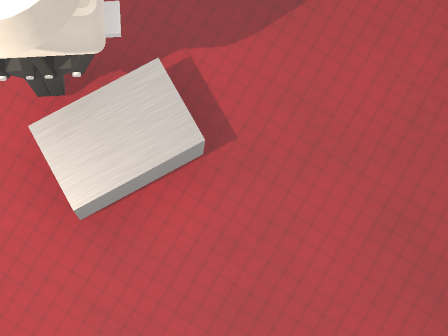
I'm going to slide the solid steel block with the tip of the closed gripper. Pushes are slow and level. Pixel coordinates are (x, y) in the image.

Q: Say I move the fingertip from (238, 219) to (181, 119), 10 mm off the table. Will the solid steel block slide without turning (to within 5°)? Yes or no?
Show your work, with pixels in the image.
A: In the image, it goes mostly up.
The center of mass is at (118, 140). Projected to the push's height, it's at (119, 144).
The push's line passes right of the center of mass.
Pushing up, right of the center of mass, turns it counterclockwise.
Answer: No
